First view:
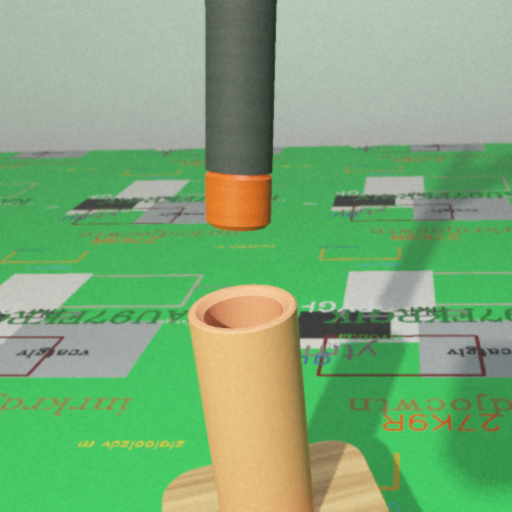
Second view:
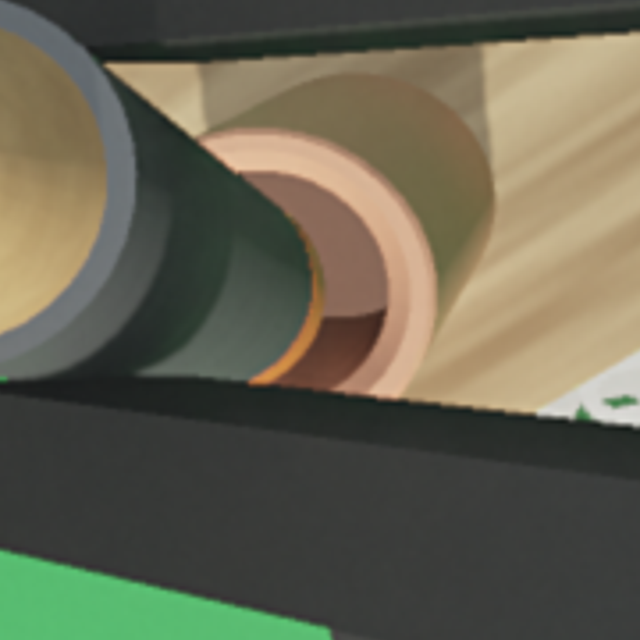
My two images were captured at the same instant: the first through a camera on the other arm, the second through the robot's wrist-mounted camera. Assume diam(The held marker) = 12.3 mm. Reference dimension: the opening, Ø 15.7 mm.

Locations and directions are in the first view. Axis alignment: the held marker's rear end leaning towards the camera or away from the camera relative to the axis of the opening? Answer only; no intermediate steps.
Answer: Away
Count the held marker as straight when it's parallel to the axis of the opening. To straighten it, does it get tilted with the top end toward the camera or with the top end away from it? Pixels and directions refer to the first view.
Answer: Top toward
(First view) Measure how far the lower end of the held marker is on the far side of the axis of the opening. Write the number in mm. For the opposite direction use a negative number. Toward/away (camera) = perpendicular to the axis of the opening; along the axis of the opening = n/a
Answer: 2.0
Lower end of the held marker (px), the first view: (238, 225)
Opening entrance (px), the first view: (242, 306)
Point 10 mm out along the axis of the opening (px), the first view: (237, 260)
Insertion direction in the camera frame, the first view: [0.03, 0.90, 0.43]
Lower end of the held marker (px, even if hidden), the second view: (215, 291)
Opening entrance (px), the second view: (256, 292)
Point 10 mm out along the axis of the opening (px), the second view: (233, 313)
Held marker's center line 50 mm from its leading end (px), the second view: (94, 243)
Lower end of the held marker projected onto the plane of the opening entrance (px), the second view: (254, 258)
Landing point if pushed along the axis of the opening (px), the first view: (247, 301)
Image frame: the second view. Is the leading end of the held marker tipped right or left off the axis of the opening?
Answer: Left
